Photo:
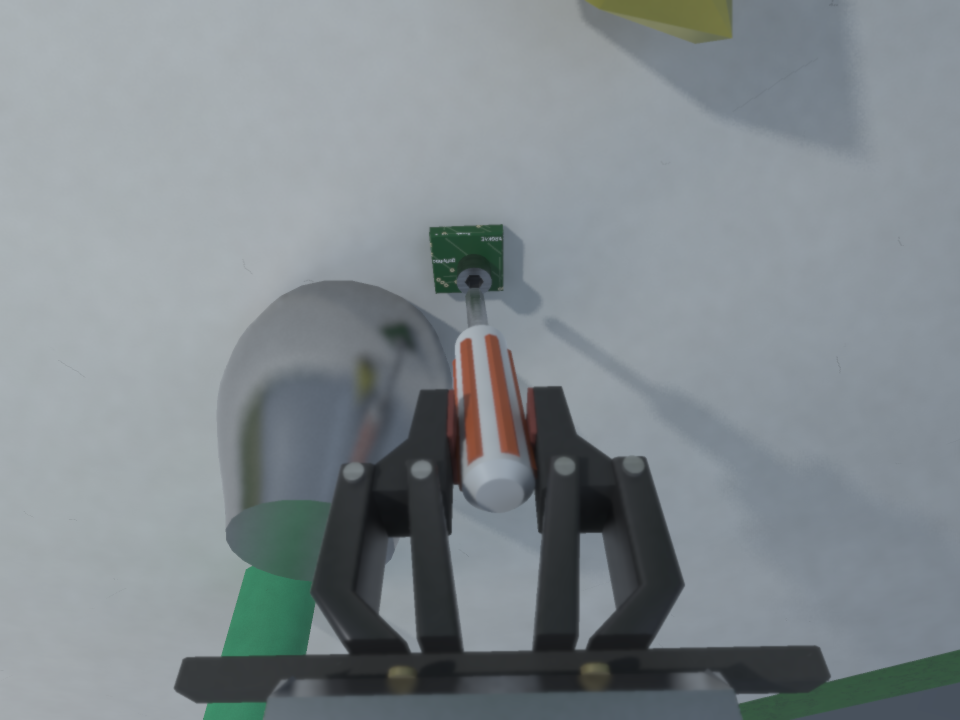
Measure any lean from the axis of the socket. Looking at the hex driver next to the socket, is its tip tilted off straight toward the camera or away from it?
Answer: Its tip is tilted off away from the camera.
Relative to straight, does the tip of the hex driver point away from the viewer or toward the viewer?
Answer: away
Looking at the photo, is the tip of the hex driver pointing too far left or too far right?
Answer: It's pointing too far left.
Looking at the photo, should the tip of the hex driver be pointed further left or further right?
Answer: It should be pointed further right.
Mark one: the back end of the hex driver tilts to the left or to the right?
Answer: right
